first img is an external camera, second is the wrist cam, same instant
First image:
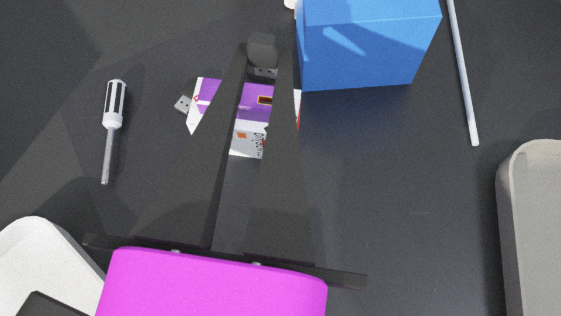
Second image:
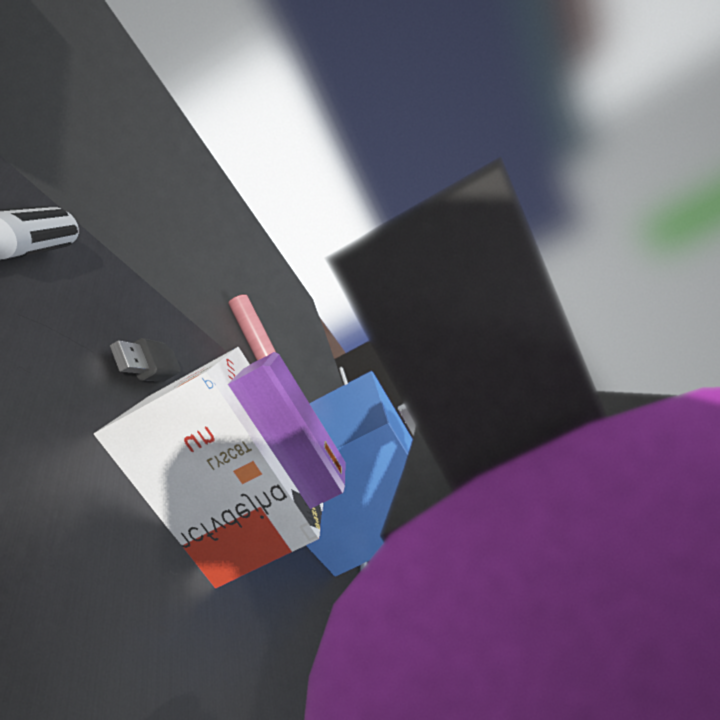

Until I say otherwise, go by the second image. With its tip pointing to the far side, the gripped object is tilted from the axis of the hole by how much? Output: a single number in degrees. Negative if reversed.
0

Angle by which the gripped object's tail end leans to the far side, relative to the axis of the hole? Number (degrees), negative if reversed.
0

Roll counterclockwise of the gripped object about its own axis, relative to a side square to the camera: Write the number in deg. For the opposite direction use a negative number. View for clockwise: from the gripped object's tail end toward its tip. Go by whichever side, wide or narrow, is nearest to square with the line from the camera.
25
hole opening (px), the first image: (268, 100)
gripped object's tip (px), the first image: (266, 73)
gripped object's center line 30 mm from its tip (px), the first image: (263, 40)
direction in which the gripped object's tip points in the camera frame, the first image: [0.02, 0.39, 0.92]
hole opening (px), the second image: (333, 457)
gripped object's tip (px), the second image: (405, 421)
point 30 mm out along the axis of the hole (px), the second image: (401, 423)
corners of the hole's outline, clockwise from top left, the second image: (325, 441), (341, 466), (340, 473), (324, 447)
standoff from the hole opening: 31.8 mm
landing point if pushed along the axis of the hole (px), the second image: (333, 458)
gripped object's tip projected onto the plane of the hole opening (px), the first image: (268, 100)
